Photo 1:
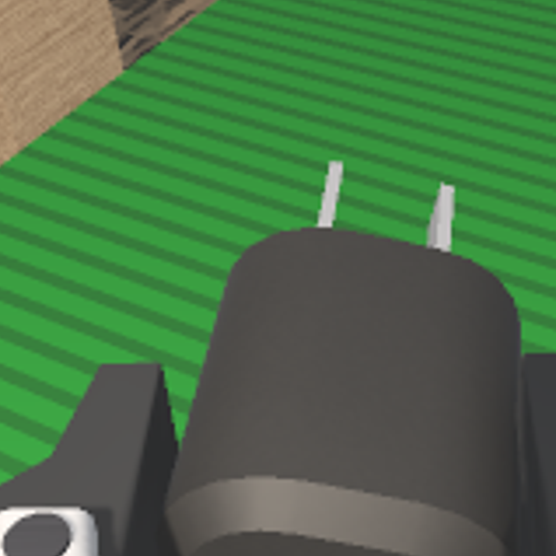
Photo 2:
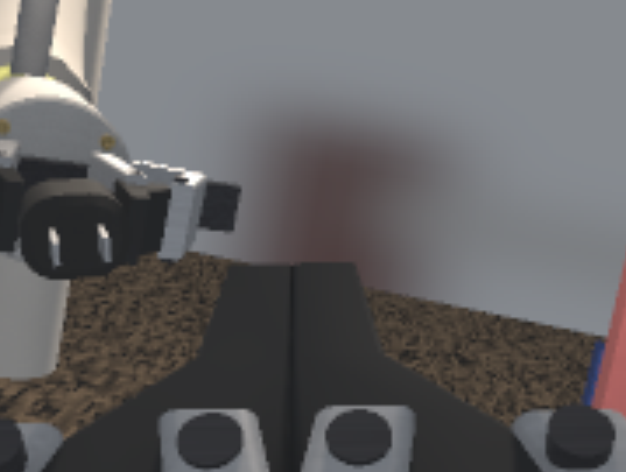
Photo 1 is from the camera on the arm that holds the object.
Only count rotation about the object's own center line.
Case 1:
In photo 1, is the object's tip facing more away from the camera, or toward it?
away

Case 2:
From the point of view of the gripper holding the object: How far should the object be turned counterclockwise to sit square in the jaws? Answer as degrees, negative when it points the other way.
12
